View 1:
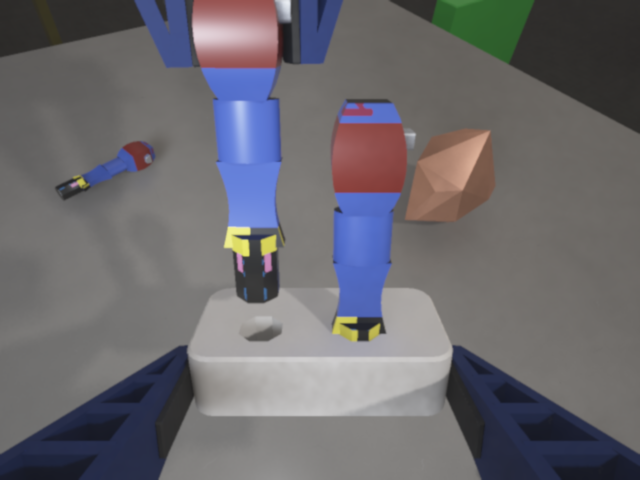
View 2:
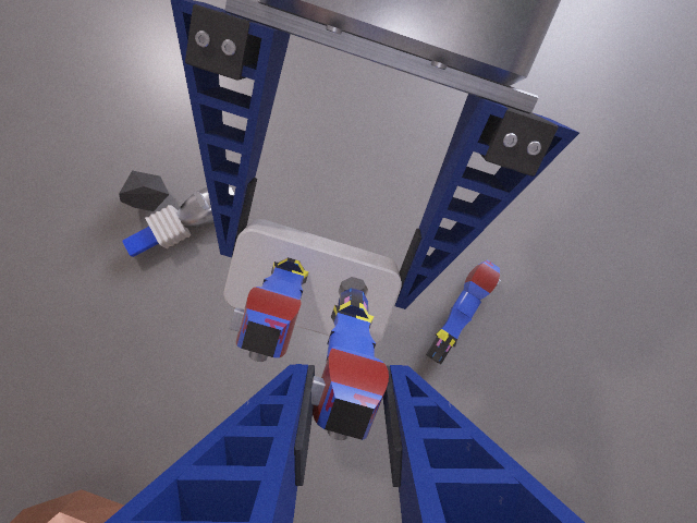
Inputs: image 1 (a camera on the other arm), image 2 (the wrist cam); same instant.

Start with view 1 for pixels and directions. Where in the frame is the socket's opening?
(261, 328)
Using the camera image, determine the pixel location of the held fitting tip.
(258, 292)
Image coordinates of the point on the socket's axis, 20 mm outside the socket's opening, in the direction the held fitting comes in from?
(256, 257)
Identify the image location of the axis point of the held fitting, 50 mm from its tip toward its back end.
(244, 73)
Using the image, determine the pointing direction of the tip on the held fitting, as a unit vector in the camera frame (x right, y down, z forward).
[0.00, 0.91, 0.41]
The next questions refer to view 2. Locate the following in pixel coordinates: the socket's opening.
(353, 290)
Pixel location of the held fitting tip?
(352, 301)
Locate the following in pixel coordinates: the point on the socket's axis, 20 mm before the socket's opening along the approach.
(352, 312)
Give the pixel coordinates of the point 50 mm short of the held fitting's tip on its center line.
(350, 374)
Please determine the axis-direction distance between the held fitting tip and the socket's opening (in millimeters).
11 mm
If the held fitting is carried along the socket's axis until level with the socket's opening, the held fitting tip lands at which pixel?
(353, 291)
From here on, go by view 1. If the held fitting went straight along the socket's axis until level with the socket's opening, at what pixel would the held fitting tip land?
(261, 328)
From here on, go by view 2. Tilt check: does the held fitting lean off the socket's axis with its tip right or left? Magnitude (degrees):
0 degrees
